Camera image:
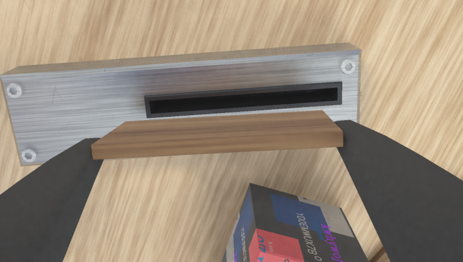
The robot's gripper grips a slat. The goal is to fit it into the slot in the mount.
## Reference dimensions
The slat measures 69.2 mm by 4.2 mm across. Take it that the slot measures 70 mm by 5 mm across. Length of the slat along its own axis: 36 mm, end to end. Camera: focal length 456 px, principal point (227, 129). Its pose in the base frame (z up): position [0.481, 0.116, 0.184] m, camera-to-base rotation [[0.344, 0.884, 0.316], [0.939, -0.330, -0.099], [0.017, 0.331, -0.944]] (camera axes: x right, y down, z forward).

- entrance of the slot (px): (243, 100)
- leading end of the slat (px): (223, 121)
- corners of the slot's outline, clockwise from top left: (149, 100), (337, 87), (337, 100), (150, 113)
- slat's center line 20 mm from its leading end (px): (219, 133)
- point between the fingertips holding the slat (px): (218, 138)
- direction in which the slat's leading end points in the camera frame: [0.05, -0.20, 0.98]
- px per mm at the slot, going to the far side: 2.6
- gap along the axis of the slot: 11 mm
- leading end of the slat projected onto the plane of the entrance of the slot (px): (222, 112)
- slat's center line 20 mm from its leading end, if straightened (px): (223, 141)
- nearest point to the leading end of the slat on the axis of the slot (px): (245, 109)
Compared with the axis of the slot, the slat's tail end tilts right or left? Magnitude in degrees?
3° left
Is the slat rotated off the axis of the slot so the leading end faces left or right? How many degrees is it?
3° right
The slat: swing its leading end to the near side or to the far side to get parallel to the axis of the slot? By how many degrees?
8° to the near side
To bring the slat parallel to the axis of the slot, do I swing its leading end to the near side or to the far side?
near side
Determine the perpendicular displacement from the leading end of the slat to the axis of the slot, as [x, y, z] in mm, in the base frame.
[-1.4, 8.7, 0.0]
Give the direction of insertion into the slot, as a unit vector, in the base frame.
[0.00, 0.00, -1.00]
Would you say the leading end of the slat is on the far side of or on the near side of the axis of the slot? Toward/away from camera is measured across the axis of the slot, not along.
far side
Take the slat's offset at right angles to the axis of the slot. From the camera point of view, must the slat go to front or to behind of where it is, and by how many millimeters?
To front, 4 mm
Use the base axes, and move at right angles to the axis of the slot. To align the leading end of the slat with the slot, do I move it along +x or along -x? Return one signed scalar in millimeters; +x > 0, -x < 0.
-1
